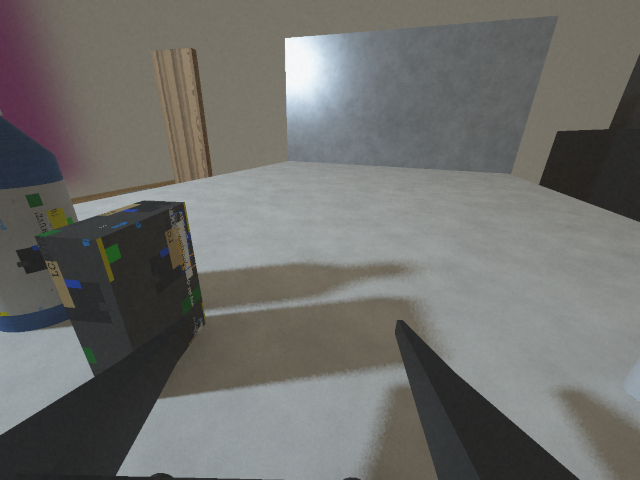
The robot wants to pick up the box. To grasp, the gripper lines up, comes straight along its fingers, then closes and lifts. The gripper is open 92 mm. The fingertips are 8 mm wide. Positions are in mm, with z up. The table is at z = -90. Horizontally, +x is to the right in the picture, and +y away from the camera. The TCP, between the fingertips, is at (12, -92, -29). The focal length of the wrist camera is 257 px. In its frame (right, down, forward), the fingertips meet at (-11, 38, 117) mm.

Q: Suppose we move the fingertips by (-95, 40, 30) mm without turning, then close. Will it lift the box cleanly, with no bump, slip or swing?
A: Yes.

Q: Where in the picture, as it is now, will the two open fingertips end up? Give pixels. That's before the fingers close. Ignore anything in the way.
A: (44, 225) and (211, 230)

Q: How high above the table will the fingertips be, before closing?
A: 91 mm
